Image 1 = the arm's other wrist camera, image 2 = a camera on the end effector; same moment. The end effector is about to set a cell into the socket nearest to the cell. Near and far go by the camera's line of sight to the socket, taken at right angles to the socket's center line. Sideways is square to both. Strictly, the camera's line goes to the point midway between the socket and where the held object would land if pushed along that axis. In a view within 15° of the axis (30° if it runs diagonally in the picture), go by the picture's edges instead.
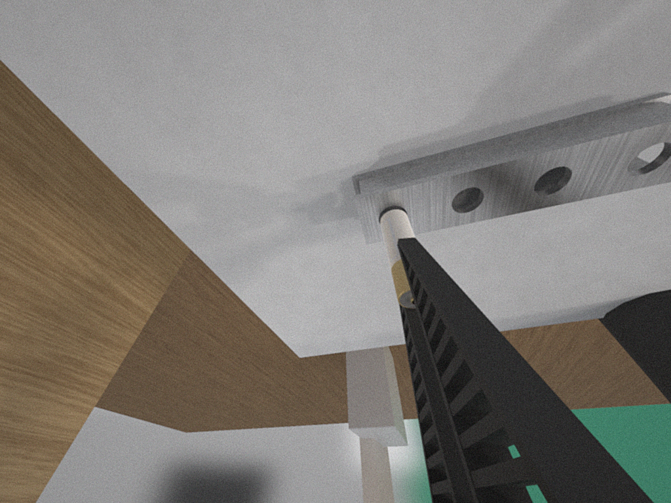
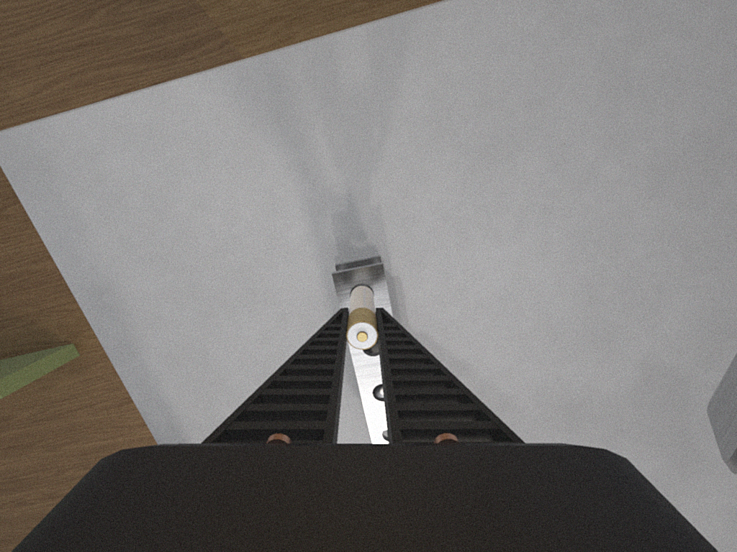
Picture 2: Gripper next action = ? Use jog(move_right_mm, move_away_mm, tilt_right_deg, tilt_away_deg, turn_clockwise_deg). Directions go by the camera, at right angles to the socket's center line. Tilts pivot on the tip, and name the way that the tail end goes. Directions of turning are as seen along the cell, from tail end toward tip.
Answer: jog(-0.1, 0.0, 0, 0, 0)
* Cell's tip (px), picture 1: (393, 220)
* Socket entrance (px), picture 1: (392, 217)
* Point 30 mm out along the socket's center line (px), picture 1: (404, 257)
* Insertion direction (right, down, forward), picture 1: [0.02, -0.69, 0.72]
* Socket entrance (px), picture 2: (361, 295)
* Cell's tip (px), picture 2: (362, 296)
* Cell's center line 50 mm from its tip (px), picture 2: (362, 335)
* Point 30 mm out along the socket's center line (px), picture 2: (362, 314)
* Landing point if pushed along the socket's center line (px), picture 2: (362, 295)
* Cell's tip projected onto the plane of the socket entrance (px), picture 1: (392, 217)
